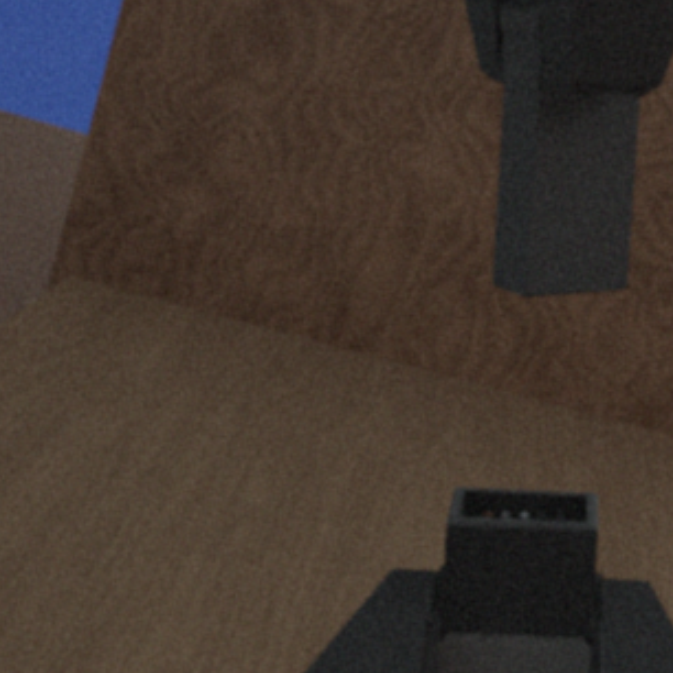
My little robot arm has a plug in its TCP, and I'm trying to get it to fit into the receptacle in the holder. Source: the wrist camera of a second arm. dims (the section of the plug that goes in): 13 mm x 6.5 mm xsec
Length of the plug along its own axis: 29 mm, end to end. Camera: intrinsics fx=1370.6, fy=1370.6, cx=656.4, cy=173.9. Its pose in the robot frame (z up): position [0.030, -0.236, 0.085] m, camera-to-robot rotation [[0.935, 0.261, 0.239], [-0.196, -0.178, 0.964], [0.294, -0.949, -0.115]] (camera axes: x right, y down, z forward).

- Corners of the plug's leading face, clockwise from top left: (492, 286), (591, 280), (627, 290), (526, 298)
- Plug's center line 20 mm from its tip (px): (572, 101)
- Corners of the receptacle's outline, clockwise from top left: (464, 489), (587, 495), (587, 522), (458, 517)
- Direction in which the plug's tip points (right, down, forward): [-0.07, 0.99, 0.09]
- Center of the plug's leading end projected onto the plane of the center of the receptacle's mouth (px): (547, 507)
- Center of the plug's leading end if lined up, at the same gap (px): (536, 286)
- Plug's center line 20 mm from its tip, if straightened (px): (571, 102)

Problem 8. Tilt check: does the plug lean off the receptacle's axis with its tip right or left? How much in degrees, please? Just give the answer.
Left, 0.3°

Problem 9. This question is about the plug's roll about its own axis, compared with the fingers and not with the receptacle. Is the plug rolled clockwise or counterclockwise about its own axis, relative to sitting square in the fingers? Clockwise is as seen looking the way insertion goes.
Counterclockwise

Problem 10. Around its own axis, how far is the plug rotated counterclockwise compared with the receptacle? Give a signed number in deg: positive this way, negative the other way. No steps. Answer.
36.4

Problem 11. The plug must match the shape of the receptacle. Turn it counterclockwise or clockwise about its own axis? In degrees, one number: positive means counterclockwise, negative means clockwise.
-36.4

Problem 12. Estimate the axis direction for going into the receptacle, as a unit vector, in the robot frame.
[0.23, 0.00, -0.97]

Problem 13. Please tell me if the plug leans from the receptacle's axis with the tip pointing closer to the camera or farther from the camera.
Closer

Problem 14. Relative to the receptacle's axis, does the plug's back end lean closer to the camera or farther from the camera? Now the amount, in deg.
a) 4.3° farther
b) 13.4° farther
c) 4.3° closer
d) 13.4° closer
a

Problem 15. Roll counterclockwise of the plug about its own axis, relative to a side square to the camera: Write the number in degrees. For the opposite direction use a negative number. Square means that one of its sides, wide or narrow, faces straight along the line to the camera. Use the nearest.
36.0

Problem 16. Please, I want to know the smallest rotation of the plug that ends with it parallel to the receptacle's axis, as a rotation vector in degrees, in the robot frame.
[4, -1, 1]

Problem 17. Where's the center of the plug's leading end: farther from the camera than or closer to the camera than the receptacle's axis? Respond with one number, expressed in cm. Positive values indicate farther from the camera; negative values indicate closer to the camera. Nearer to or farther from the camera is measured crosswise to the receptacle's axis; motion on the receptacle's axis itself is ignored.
0.0
